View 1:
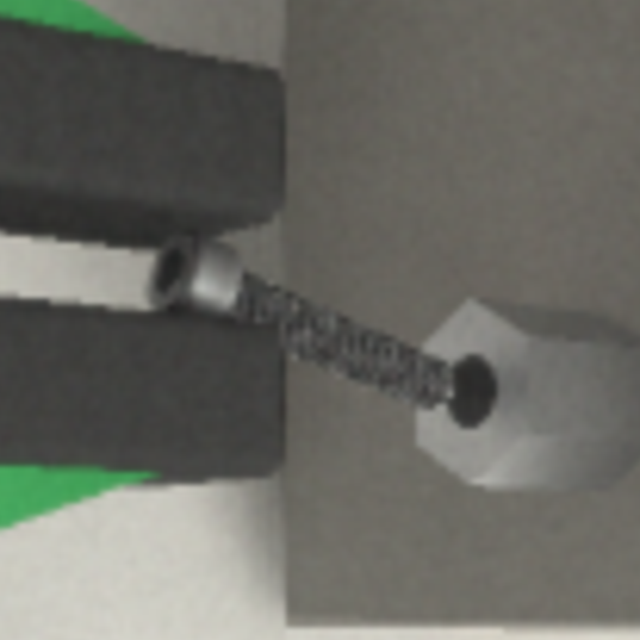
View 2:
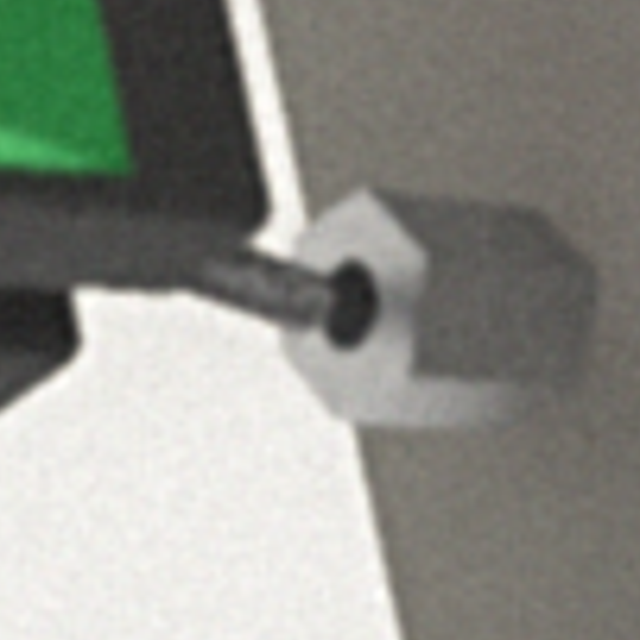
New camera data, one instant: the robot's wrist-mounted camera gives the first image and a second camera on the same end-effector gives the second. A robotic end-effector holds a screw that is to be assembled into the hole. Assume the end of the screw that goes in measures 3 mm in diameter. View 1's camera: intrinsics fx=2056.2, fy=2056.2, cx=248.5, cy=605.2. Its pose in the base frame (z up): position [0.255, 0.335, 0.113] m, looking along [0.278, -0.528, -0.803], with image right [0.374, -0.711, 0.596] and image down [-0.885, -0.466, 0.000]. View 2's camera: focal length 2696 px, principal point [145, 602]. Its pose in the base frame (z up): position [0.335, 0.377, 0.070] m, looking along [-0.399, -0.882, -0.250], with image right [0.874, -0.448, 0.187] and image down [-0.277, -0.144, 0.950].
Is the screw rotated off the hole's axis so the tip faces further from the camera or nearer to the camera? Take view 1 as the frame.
nearer
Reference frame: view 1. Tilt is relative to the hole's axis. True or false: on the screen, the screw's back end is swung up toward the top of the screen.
True
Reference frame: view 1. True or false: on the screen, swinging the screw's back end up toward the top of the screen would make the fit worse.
True
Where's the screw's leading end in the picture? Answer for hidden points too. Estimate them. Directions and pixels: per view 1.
[437, 387]
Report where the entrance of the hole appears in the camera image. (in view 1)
[470, 391]
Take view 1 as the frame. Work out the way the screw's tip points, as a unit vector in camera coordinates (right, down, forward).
[0.80, 0.27, 0.53]
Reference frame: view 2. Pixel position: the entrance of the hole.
[348, 305]
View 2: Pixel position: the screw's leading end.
[305, 302]
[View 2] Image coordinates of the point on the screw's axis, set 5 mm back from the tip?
[234, 275]
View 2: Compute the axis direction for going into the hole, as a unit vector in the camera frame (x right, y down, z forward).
[0.80, 0.00, 0.60]
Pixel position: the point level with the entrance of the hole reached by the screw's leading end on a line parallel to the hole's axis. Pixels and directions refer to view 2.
[349, 305]
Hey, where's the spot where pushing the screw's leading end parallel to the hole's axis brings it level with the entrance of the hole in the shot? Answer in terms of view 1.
[470, 390]
